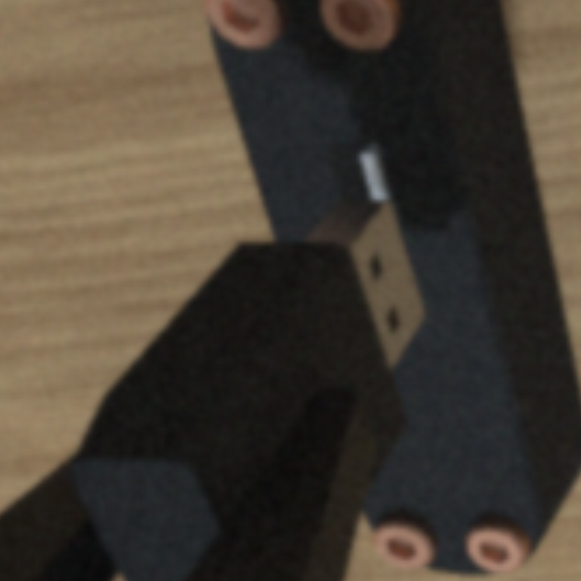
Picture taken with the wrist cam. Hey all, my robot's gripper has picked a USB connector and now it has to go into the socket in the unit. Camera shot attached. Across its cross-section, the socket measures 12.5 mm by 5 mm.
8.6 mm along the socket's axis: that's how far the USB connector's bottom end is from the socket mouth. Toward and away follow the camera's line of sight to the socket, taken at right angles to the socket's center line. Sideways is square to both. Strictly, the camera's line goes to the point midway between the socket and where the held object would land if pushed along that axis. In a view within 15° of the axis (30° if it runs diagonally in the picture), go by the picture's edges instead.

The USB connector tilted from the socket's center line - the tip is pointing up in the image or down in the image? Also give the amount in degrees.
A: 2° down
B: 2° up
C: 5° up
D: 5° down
C

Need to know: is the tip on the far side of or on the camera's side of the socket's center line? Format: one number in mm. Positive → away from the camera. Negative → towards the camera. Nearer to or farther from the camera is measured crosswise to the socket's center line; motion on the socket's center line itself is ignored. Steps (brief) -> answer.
Tip at x=383, y=258, socket at x=367, y=205
Gap along the axis ≈ 8.6 mm
Pushed straight in, it lands at x=425, y=215
Its miss has a component of 30.8 px towards the camera
Scale that way ≈ 8.9 px/mm
Offset = 30.8 / 8.9 = 3.5 mm
=> -3.5
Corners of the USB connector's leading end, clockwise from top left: x=337, y=198, x=390, y=198, x=427, y=316, x=376, y=316
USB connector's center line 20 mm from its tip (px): x=284, y=396
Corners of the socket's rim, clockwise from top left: x=322, y=141, x=377, y=142, x=410, y=267, x=358, y=265
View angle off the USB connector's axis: 39°
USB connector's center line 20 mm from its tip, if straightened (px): x=263, y=380
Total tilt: 5°
